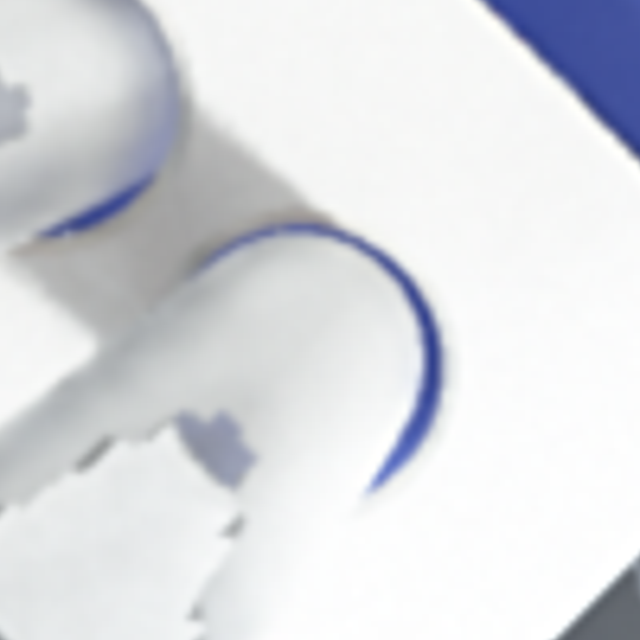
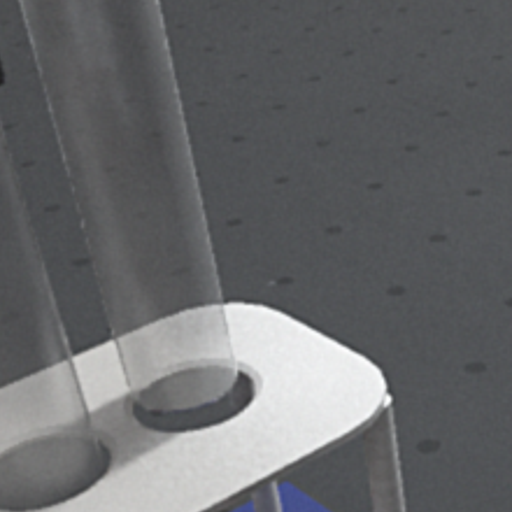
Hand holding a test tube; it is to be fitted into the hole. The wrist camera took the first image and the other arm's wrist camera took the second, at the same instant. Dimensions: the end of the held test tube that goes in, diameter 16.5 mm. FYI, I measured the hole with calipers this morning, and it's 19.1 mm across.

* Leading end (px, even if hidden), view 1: [298, 356]
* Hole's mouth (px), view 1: [300, 370]
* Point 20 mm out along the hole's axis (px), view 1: [248, 428]
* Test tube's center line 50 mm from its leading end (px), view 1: [139, 531]
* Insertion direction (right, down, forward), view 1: [0.01, 0.01, 1.00]
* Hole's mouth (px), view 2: [193, 393]
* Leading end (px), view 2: [185, 386]
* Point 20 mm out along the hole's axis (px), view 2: [165, 276]
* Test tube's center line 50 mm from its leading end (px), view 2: [104, 57]
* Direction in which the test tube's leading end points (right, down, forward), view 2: [0.07, 0.82, 0.57]
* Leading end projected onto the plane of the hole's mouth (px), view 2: [186, 393]
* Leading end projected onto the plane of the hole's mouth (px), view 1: [301, 353]

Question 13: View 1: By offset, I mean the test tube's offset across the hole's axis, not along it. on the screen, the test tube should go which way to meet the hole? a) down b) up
a

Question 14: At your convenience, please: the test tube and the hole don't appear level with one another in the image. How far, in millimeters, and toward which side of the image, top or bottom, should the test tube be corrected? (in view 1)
Toward the bottom, 1.1 mm

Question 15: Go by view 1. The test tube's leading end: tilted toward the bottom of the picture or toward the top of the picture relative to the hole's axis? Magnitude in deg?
0 degrees
